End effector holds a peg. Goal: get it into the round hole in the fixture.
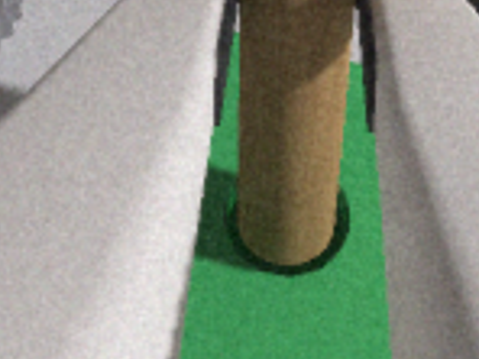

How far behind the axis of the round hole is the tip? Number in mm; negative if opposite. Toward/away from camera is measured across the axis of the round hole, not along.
-2.8
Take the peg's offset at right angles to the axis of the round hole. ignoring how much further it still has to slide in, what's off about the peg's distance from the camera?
it's too close
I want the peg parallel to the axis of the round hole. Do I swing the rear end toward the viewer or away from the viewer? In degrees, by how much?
toward, 6 degrees
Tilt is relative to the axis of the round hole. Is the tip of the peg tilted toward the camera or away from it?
toward
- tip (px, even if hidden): [285, 223]
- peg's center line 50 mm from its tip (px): [295, 30]
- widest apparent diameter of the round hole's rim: 121 px
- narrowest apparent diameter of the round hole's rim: 114 px
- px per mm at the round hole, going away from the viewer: 5.5
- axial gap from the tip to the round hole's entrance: 2.6 mm
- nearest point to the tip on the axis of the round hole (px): [286, 207]
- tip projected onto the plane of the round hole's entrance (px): [285, 230]
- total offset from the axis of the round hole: 2.8 mm
